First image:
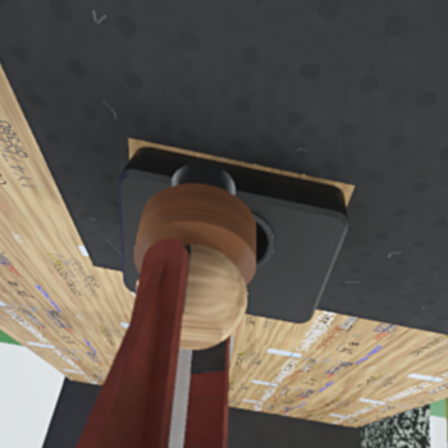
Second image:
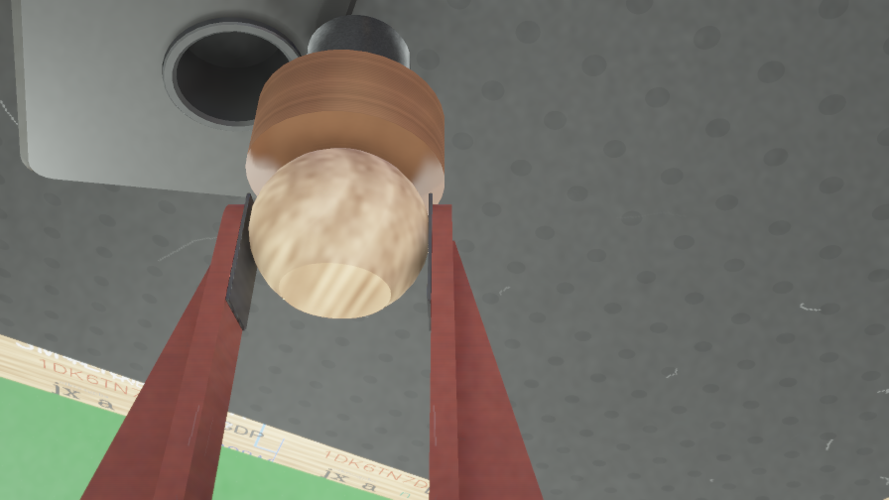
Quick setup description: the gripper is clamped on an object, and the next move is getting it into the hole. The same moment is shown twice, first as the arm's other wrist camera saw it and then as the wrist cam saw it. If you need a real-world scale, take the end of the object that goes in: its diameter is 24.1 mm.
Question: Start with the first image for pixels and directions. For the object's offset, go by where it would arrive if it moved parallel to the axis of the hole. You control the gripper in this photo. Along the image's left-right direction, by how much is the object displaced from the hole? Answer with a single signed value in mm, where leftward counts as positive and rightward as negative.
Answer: +18.7 mm
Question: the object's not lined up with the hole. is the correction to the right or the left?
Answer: to the right
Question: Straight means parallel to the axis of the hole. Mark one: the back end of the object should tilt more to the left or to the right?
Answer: left
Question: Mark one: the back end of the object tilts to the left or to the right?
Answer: right
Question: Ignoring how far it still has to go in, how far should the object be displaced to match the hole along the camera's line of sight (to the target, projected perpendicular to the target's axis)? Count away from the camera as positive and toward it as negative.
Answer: +23.5 mm
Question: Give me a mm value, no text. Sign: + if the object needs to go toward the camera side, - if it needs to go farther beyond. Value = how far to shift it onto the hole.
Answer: -23.5
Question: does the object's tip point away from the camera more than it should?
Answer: no
